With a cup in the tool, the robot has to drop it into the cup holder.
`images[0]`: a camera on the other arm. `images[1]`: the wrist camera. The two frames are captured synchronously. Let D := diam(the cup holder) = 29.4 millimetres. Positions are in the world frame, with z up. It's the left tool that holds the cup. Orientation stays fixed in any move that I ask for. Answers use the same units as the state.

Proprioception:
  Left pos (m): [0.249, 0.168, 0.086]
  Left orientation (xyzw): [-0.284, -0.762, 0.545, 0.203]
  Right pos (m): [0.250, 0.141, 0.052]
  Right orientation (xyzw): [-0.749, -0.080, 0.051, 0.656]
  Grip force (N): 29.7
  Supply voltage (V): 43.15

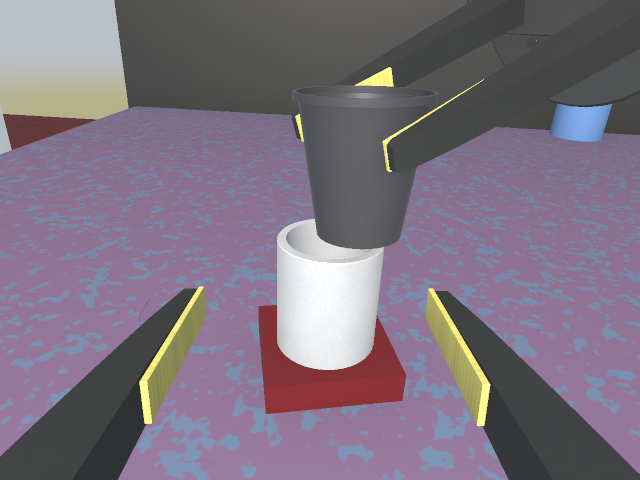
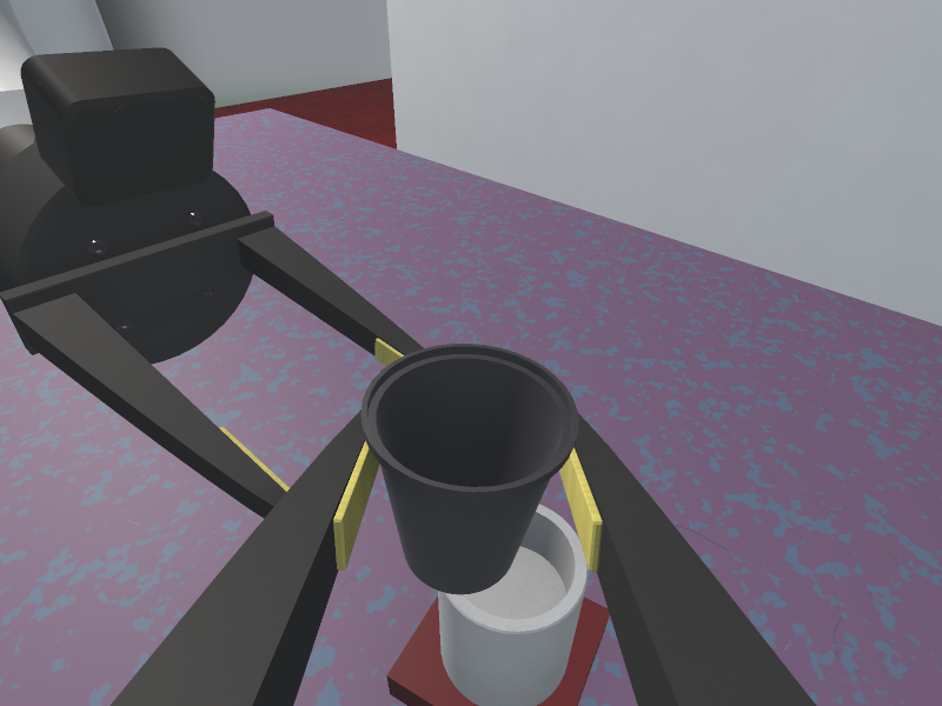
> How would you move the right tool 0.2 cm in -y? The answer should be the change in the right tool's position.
[0.000, -0.002, 0.000]
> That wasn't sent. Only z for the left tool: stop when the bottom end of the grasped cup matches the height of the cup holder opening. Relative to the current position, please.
[0.000, 0.000, -0.007]
